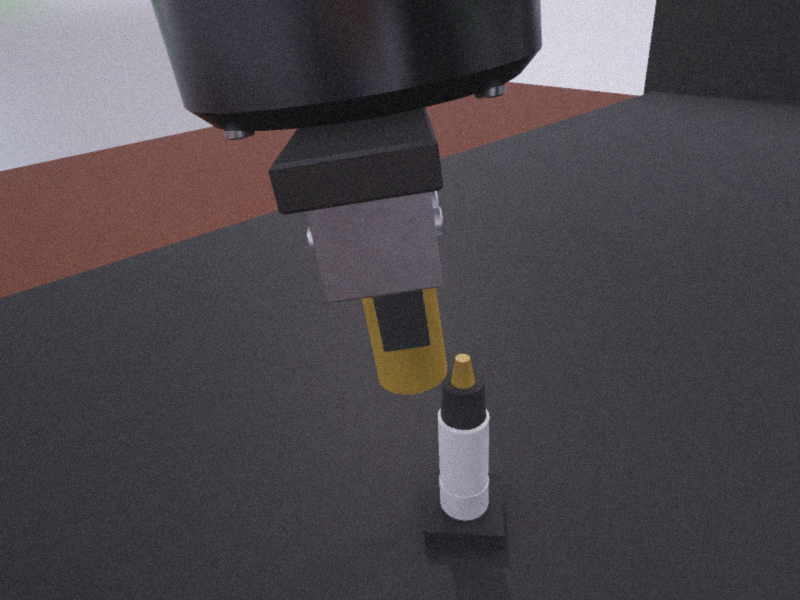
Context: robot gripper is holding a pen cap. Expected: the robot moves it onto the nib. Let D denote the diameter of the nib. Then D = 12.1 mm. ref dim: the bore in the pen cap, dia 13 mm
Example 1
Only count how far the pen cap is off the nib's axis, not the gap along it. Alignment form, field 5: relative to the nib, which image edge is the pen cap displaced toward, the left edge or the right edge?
Left edge
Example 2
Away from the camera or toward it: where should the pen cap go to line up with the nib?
Away from it
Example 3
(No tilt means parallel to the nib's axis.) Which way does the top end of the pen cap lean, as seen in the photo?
Left
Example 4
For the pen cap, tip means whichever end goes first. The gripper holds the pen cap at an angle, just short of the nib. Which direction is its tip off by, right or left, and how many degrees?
Right, 5 degrees
